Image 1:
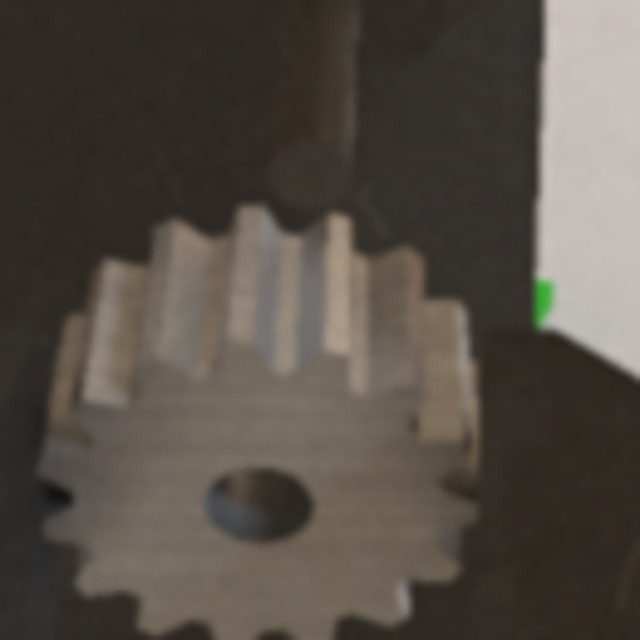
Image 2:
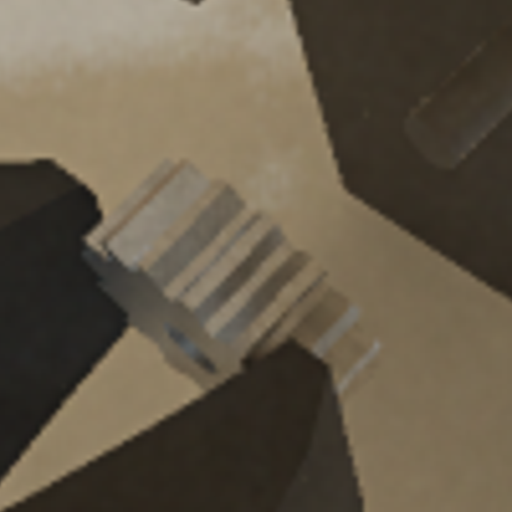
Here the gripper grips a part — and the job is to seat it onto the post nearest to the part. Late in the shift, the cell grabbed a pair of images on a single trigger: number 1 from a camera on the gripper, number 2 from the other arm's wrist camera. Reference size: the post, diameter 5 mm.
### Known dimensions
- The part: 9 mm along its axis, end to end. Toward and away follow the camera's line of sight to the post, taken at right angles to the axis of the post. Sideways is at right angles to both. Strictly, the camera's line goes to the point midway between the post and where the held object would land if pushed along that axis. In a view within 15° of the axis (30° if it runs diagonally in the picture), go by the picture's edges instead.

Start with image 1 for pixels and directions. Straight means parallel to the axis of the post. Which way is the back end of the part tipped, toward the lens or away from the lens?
Away from the lens
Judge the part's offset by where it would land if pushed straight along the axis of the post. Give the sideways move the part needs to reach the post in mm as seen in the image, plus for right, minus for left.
+1.6 mm
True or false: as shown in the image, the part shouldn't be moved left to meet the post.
True
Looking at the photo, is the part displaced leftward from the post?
Yes
